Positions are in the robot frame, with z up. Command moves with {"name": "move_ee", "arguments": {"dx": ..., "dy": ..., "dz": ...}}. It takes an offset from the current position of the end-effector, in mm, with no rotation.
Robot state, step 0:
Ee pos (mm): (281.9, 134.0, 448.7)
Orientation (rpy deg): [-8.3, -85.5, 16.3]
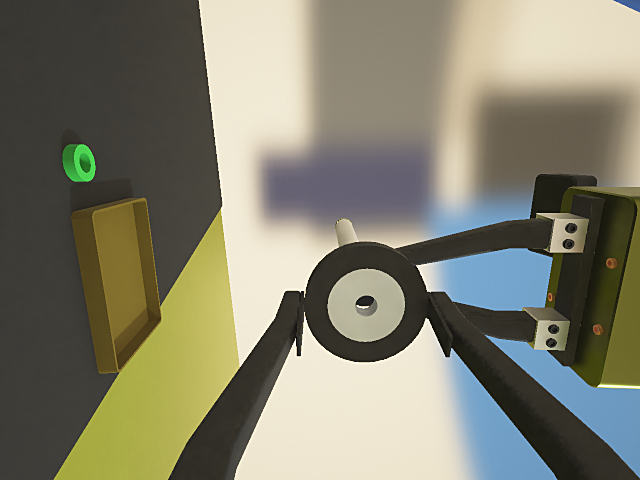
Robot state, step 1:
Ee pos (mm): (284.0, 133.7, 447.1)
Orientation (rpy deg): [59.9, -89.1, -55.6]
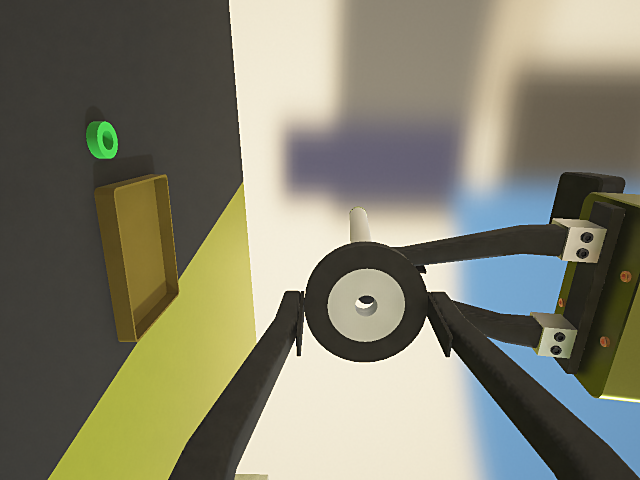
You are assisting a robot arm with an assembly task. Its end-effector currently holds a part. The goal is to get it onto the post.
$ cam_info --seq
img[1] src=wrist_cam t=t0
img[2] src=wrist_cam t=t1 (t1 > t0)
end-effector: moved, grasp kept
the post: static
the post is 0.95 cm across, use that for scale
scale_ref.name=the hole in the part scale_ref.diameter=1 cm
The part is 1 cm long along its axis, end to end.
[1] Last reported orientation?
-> [59.9, -89.1, -55.6]
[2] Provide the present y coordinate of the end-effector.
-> 133.7
